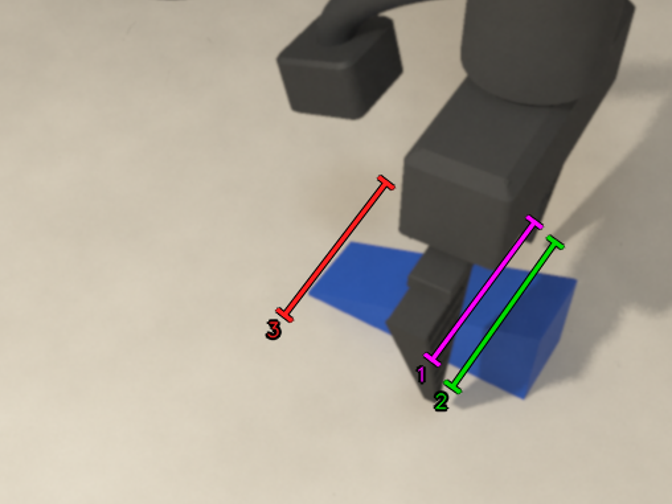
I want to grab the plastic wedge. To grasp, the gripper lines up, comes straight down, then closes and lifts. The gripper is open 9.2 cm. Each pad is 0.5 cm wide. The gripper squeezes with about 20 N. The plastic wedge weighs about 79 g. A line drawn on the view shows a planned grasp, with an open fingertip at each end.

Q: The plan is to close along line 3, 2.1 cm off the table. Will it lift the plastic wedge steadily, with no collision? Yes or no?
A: No
